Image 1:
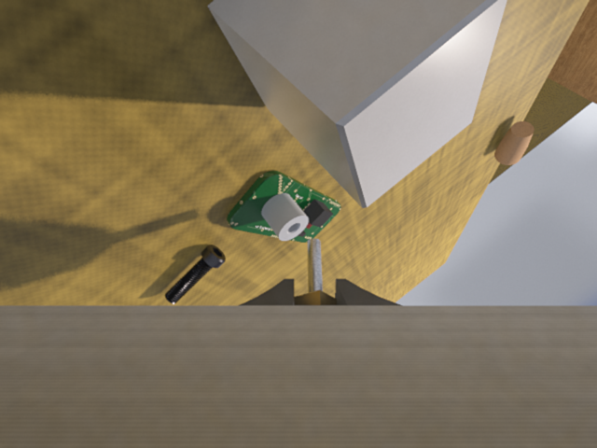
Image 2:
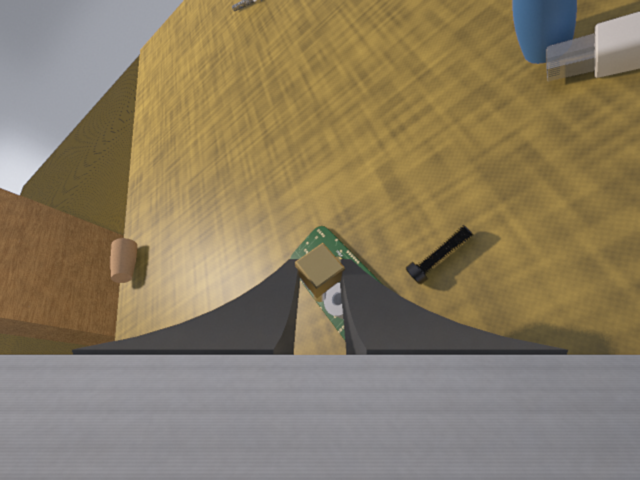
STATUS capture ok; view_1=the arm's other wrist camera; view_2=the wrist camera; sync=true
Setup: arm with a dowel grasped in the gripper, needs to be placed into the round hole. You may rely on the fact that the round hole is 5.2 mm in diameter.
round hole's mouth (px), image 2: (338, 298)
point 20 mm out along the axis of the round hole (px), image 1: (324, 268)
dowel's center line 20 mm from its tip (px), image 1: (315, 293)
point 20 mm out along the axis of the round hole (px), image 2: (309, 285)
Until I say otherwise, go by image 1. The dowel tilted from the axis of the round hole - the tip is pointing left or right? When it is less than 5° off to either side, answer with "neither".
right
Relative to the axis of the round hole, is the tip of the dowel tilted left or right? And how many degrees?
right, 32°
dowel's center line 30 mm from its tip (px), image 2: (319, 267)
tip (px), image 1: (313, 241)
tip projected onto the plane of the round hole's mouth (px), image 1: (299, 224)
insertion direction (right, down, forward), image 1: [-0.56, -0.70, 0.45]
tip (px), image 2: (319, 296)
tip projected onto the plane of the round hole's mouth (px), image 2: (332, 301)
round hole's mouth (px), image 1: (293, 228)
